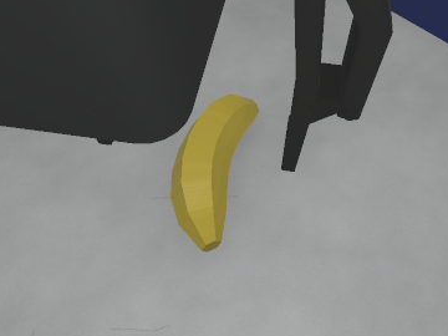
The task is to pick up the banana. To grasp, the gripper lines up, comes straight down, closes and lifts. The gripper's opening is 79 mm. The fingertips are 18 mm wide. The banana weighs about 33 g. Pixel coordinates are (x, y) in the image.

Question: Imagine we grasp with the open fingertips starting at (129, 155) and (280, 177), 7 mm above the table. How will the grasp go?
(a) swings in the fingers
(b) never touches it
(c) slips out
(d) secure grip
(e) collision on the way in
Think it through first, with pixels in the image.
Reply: Way in: clear.
The fingers overlap it by 17 mm from their tips.
Width at the pads: 27 mm
Once gripped, the pads press on it about 5° from head-on.
Weight: about 33 g
Center of mass: (211, 155), 6 mm horizontally from the middle of where it's gripped
The pads can hold that.
Answer: d
